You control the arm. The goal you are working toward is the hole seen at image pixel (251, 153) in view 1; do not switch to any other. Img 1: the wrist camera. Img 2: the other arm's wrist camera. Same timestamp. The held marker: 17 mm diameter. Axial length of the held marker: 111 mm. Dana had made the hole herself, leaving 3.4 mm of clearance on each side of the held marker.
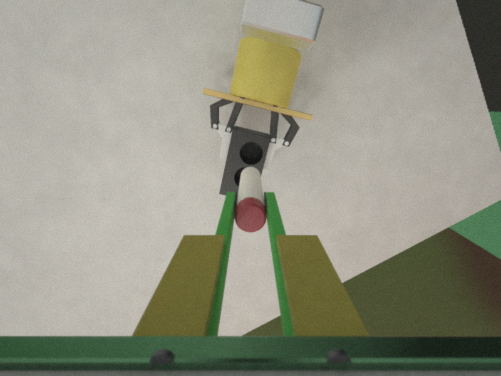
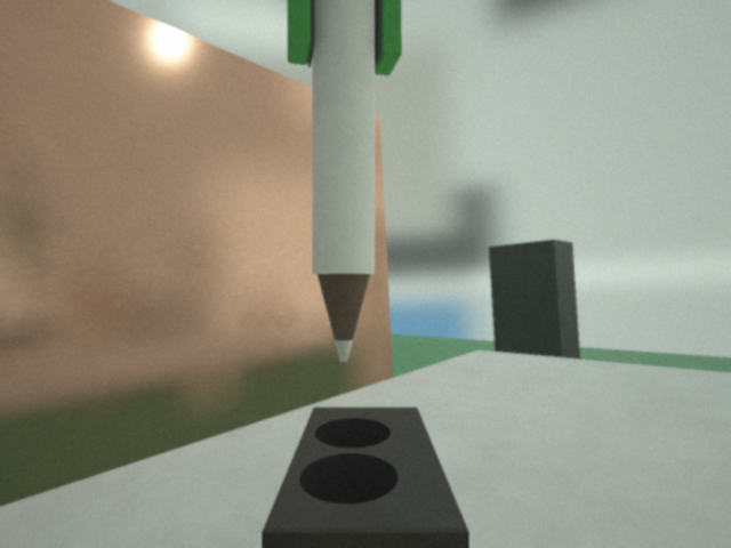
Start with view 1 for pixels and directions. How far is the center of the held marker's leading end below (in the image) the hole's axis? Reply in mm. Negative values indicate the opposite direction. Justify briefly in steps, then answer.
Leading end at (250, 169), hole at (251, 153)
Gap along the axis ≈ 25.3 mm
Pushed straight in, it lands at (250, 164)
Its miss has a component of 10.5 px toward the bottom of the picture
Scale that way ≈ 0.96 px/mm
Offset = 10.5 / 0.96 = 10.9 mm
So: 10.9

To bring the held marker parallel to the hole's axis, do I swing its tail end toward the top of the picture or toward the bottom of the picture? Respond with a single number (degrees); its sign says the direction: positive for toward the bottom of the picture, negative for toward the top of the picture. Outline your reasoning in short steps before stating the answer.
Leading end at (250, 169)
50 mm back along its center line: (250, 185)
If it were straight, that would be at (250, 185)
The difference has a component of 0.5 px toward the top of the picture
At about 1.25 px/mm, that's 0.5 / 1.25 = 0.4 mm
Its tail end leans asin(0.4 / 50) = 0° that way
So: 0

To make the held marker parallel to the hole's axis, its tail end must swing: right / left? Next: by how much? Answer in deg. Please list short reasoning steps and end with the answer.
Leading end at (250, 169)
50 mm back along its center line: (250, 185)
If it were straight, that would be at (250, 185)
The difference has a component of 0.2 px right
At about 1.31 px/mm, that's 0.2 / 1.31 = 0.2 mm
Its tail end leans asin(0.2 / 50) = 0° that way
So: 0°
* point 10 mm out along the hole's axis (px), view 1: (251, 155)
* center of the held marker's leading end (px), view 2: (343, 361)
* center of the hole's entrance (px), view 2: (349, 475)
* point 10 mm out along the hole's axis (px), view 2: (349, 433)
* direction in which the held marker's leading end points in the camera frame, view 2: [0.00, 1.00, -0.01]
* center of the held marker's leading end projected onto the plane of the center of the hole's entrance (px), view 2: (343, 455)
